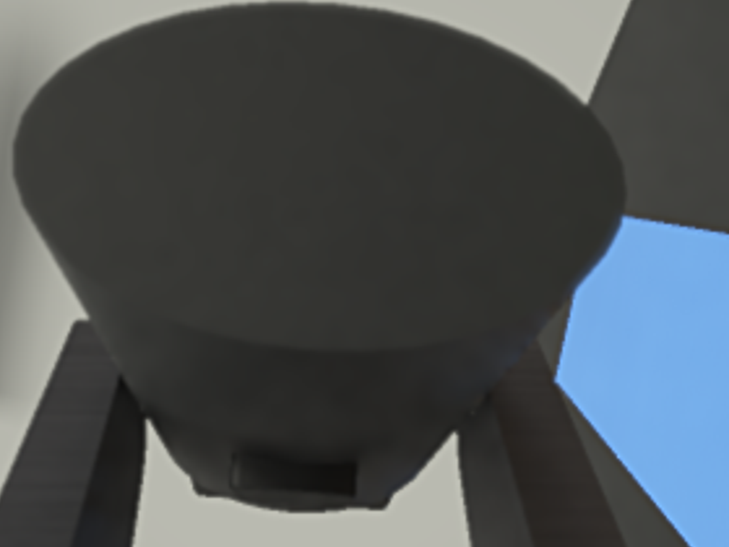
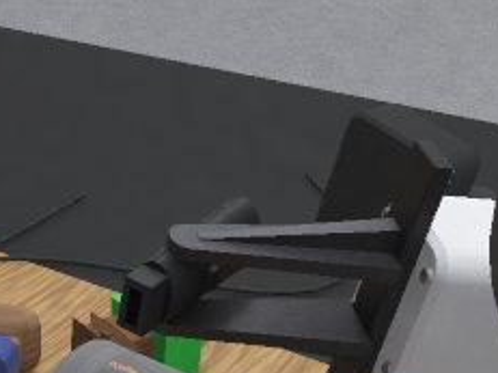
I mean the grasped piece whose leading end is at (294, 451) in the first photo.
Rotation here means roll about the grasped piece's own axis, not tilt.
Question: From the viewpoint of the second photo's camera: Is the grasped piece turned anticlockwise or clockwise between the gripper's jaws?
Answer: Anticlockwise

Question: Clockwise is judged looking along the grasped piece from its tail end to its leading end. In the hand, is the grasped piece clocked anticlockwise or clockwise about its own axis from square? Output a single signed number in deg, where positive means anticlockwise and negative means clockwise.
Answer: -4

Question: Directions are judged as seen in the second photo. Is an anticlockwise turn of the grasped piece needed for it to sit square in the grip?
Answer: No
